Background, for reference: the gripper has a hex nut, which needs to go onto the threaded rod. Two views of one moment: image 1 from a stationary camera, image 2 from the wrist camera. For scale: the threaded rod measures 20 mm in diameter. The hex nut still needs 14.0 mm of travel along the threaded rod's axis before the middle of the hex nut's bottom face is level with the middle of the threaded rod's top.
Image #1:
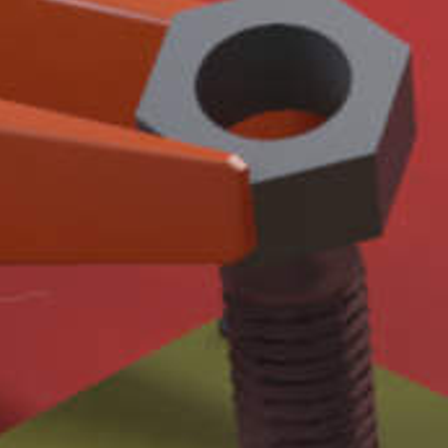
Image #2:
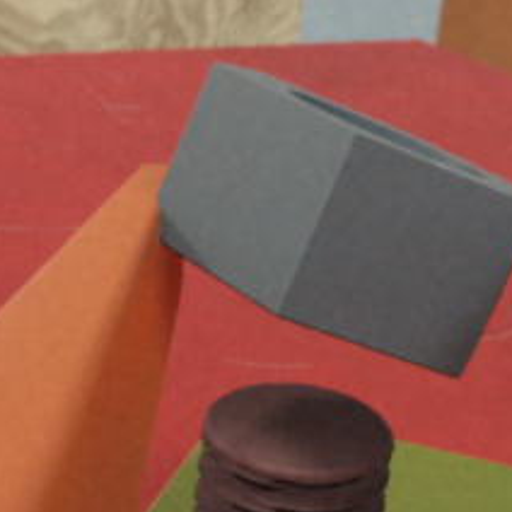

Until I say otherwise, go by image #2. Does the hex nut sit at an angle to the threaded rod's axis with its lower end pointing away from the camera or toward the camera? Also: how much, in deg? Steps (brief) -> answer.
If it were straight, the hex nut would be seen about 68° from end-on
It's seen about 80° from end-on
Its top leans 80 - 68 = 12° away from the camera, so its lower end points toward the camera
=> 12 degrees toward

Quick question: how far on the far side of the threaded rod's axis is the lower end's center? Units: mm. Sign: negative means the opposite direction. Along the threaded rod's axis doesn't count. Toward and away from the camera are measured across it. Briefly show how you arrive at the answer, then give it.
Image #2: lower end at (316, 294), threaded rod at (299, 423)
Image #1: lower end at (282, 168), threaded rod at (291, 260)
Let g be the gap along the axis, d the offset away from image #2's camera, and s the offset to the right in image #2
s ≈ 0.0 mm
In image #2 it looks 12.4 mm out along the axis: 0.89 g + 0.46 d = 12.4
In image #1 it looks -0.1 mm across the axis (right is positive): 0.79 d - 0.61 s = -0.1
Solving: g = 14.0 mm, d = -0.1 mm
=> -0.1

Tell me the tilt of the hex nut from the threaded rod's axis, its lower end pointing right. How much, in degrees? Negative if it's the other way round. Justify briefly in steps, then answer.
Lower end at (316, 294)
10 mm back along its center line: (358, 200)
If it were straight, that would be at (329, 197)
The difference has a component of 29.0 px right
At about 10.5 px/mm, that's 29.0 / 10.5 = 2.8 mm
Its top leans asin(2.8 / 10) = 16° that way, so its lower end points left
=> -16
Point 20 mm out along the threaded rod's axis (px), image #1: (279, 128)
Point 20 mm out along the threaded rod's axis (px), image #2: (324, 237)
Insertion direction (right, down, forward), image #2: [-0.13, 0.93, 0.33]
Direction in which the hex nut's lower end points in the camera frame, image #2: [-0.40, 0.91, 0.12]
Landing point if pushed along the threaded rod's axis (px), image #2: (299, 423)
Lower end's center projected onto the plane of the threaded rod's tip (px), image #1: (291, 260)
